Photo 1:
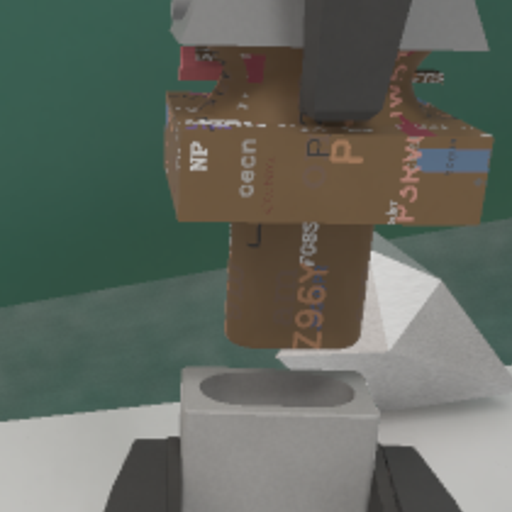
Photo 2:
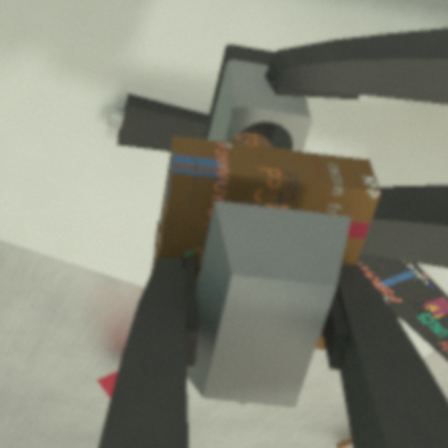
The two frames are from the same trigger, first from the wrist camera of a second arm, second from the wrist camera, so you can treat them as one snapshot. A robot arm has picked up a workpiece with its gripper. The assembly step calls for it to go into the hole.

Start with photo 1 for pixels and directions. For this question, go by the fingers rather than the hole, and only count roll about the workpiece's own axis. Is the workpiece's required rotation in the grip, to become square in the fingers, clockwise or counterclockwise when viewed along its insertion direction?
Counterclockwise
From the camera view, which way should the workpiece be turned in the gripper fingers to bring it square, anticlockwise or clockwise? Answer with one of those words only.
anticlockwise
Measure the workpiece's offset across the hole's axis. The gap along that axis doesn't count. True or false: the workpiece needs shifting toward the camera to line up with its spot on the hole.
True
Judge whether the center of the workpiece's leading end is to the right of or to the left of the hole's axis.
Right
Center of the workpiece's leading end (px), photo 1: (291, 338)
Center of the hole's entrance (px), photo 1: (277, 389)
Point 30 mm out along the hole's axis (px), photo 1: (292, 210)
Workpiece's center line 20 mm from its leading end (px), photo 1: (302, 219)
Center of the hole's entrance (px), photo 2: (257, 167)
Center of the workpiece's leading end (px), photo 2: (243, 172)
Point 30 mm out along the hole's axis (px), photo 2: (268, 238)
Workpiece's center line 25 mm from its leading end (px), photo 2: (251, 233)
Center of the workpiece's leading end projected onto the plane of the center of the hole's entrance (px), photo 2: (241, 156)
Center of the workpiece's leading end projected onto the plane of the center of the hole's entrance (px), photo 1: (288, 379)
